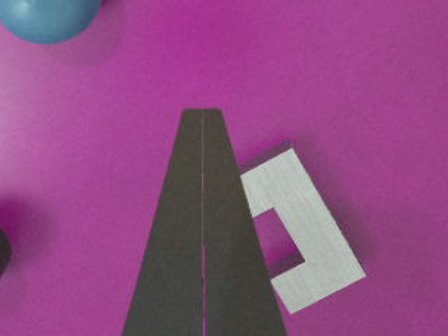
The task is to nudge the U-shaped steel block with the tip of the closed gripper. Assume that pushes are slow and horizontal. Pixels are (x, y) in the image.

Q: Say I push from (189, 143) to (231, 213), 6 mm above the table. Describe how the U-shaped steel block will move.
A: It slides, and turns counterclockwise by about 15° (seen from above).
